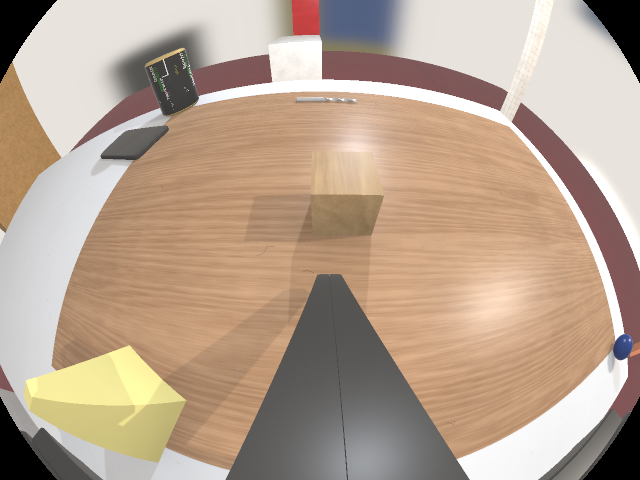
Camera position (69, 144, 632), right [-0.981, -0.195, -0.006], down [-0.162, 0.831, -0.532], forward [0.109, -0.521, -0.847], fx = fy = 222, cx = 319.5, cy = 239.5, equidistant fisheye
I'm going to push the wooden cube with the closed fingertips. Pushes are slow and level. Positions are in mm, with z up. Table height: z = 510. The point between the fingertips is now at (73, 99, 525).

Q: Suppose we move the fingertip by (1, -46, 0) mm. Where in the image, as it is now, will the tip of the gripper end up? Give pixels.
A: (340, 209)

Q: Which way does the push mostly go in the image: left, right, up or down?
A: up

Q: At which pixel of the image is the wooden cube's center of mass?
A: (342, 193)

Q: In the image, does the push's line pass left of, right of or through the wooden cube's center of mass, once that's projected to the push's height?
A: Through it

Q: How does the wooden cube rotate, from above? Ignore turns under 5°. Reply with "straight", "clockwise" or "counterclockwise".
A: straight

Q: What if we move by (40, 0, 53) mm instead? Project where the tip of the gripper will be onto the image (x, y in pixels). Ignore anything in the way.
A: (223, 197)

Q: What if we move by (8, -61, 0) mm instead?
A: (332, 191)
